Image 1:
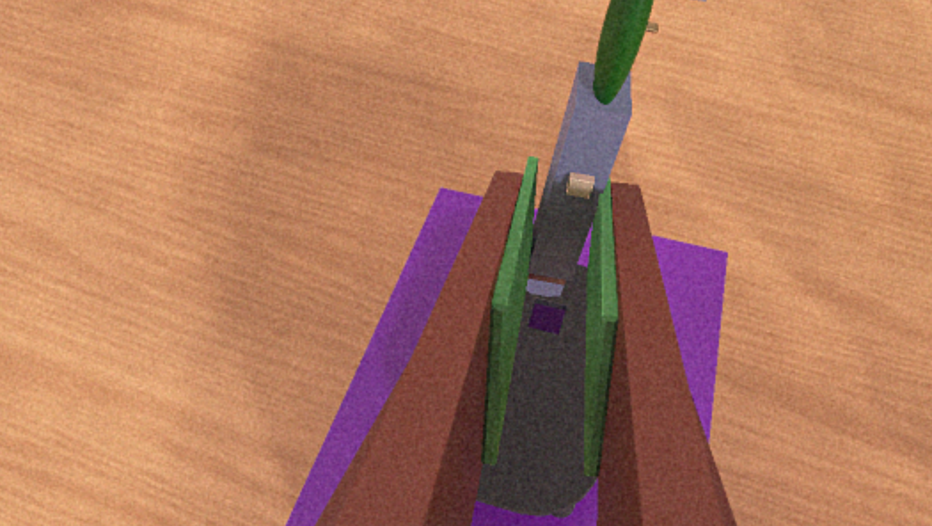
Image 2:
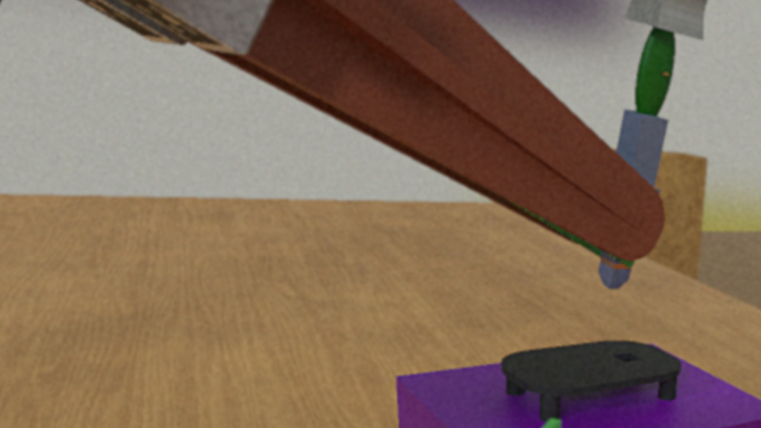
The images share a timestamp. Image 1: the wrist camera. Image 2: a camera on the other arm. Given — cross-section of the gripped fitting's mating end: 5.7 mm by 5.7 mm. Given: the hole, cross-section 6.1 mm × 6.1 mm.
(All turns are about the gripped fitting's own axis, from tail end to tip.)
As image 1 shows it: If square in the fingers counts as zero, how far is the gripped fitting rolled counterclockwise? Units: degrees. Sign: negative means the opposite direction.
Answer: 0
